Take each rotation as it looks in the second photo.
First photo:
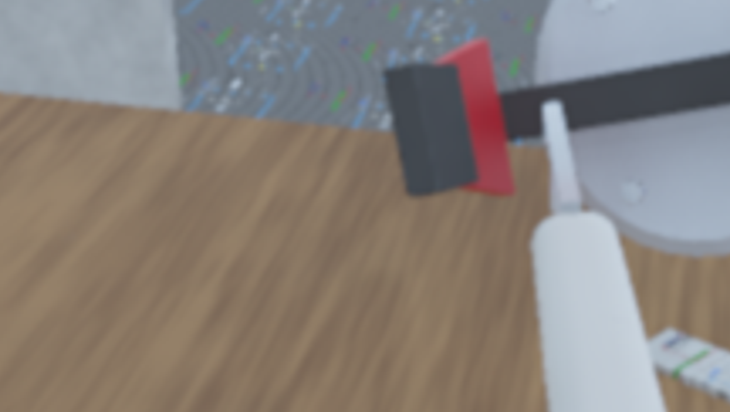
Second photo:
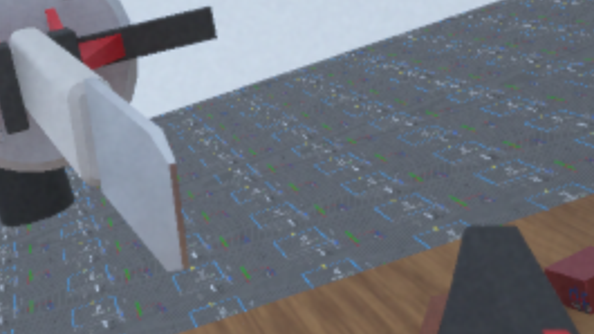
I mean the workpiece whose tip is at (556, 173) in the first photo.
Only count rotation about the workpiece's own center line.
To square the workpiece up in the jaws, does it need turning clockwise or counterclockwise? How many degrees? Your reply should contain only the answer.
Counterclockwise, 3.6°
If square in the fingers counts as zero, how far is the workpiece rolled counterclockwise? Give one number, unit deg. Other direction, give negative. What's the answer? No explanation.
-3.6
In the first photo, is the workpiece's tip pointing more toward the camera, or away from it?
Away
